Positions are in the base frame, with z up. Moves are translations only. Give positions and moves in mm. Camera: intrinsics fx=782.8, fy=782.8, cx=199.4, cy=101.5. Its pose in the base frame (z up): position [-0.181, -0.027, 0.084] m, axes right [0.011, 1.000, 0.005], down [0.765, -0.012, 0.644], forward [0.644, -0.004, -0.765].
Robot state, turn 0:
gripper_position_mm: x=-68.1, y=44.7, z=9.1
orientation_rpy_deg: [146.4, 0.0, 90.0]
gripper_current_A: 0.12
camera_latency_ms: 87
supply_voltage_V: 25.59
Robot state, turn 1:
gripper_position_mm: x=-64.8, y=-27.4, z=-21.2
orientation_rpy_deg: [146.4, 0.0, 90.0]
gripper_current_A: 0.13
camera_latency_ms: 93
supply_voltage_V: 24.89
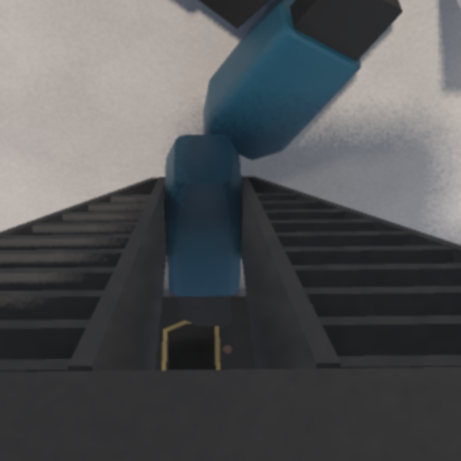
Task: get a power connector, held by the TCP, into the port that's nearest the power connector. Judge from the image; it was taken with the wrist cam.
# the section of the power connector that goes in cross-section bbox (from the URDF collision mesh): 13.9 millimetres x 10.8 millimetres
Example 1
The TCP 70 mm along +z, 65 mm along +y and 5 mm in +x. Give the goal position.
x=-59.8, y=37.6, z=48.8
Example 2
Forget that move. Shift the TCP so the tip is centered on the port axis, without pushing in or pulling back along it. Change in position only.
x=0.0, y=-3.4, z=-2.0
